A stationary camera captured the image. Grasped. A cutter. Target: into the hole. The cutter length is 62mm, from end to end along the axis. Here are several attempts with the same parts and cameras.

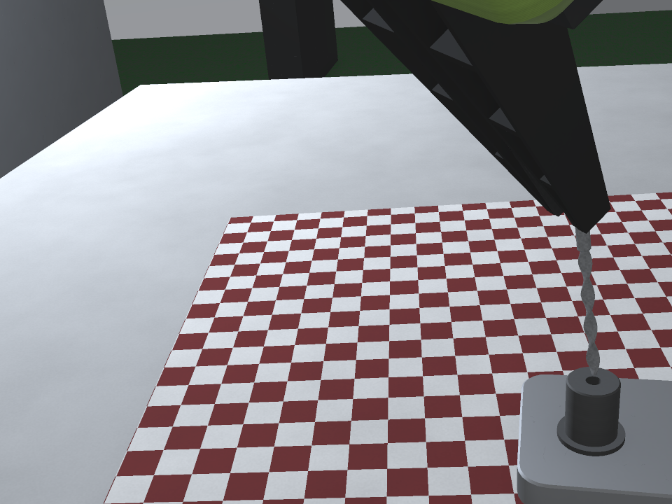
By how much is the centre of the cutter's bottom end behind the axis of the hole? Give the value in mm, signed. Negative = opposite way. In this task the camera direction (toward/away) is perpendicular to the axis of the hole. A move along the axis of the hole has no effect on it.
1

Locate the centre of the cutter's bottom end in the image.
(594, 372)

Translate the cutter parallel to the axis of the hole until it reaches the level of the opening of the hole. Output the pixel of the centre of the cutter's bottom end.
(593, 378)

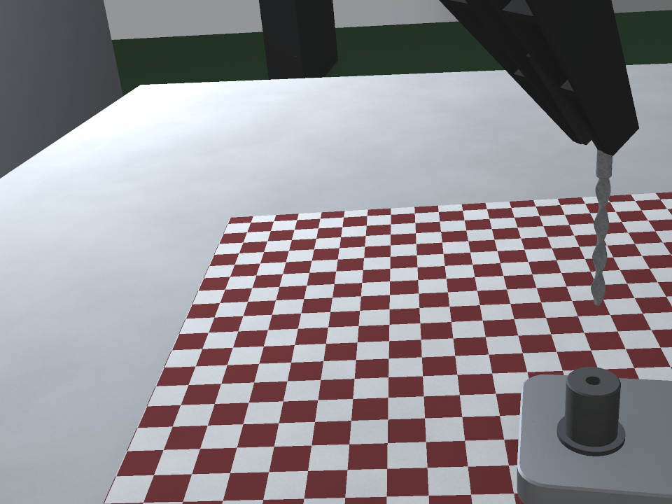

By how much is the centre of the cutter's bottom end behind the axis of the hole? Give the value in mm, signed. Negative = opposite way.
0

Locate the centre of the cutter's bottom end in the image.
(597, 302)

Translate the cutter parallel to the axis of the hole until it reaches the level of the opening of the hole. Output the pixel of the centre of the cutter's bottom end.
(593, 380)

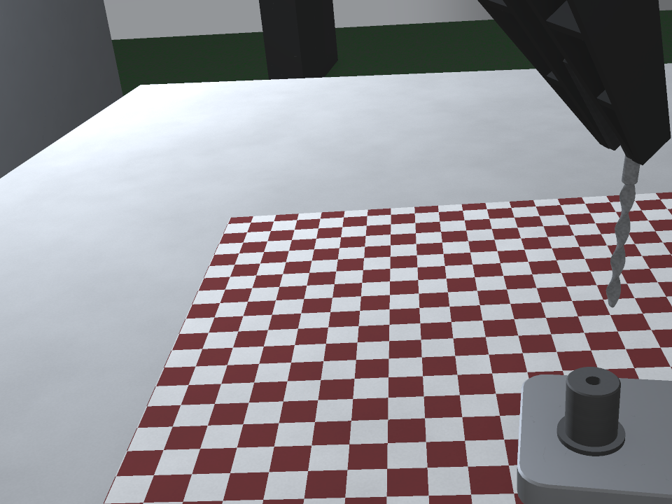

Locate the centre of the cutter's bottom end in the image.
(611, 303)

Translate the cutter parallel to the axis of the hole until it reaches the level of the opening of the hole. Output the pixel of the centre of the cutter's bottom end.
(606, 381)

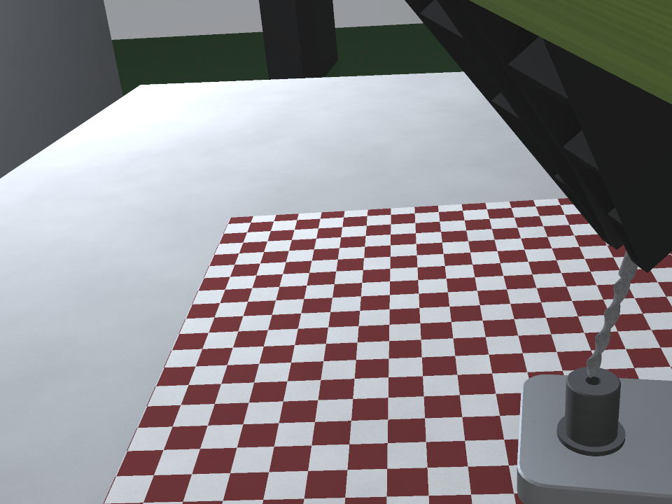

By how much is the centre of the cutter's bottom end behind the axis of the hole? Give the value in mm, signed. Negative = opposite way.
-6

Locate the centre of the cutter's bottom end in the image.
(589, 372)

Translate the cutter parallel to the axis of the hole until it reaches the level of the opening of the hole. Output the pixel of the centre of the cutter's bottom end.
(589, 392)

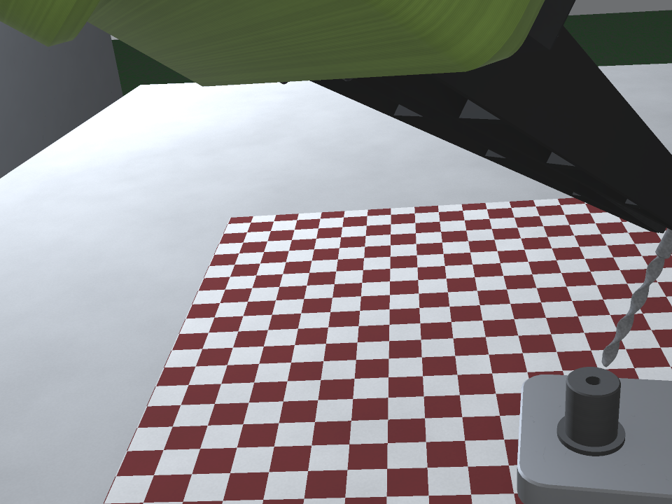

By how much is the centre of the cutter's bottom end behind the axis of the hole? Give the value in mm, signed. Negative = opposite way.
2

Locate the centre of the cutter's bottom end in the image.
(604, 363)

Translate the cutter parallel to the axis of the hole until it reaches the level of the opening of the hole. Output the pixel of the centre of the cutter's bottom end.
(603, 377)

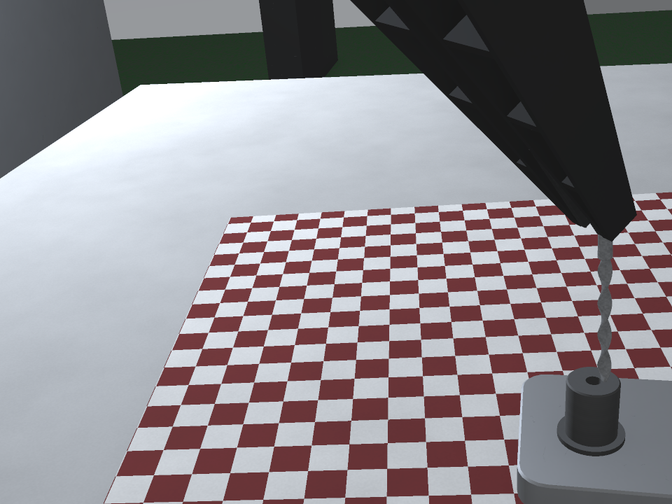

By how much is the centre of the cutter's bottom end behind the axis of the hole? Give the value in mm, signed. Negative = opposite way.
-3

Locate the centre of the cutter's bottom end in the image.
(604, 378)

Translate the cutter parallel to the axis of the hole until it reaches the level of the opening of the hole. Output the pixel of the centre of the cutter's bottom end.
(603, 387)

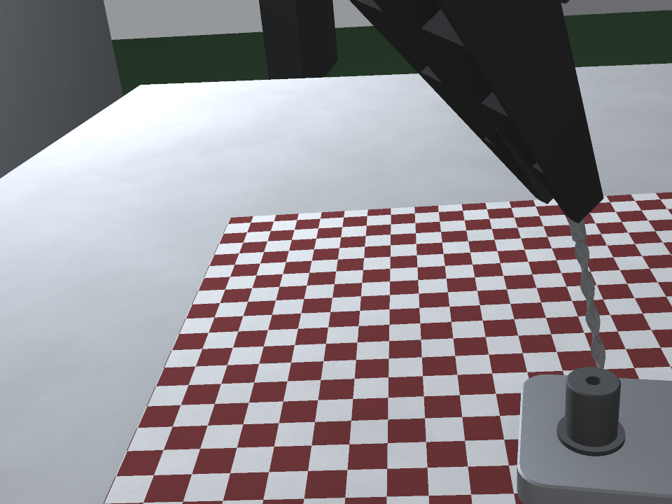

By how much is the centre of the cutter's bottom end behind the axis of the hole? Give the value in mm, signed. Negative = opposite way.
-3

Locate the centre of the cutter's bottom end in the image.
(600, 367)

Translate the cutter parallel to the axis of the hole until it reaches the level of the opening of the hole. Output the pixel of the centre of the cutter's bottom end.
(599, 388)
